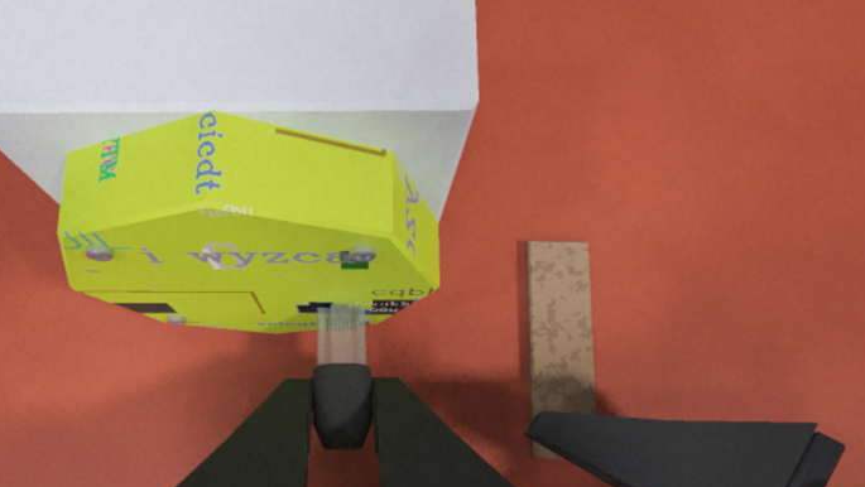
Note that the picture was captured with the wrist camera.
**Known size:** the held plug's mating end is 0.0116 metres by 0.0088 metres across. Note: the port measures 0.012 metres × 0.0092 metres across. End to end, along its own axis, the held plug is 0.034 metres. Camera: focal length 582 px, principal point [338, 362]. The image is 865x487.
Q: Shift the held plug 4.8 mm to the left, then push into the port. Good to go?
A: Not yet. Tilt the held plug's tail end 4.4 degrees further from the camera, pivoting on its tip. Then make that move, and push it straight in.

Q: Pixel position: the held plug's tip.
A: [341, 311]

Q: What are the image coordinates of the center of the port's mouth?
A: [322, 308]

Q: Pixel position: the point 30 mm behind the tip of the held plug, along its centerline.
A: [342, 431]

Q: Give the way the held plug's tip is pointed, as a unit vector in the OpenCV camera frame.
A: [-0.01, -0.96, 0.27]

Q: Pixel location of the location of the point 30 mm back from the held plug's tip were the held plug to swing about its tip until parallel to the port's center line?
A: [339, 432]

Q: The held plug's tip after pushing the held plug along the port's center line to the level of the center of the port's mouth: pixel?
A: [341, 309]

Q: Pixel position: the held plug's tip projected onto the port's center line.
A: [322, 311]
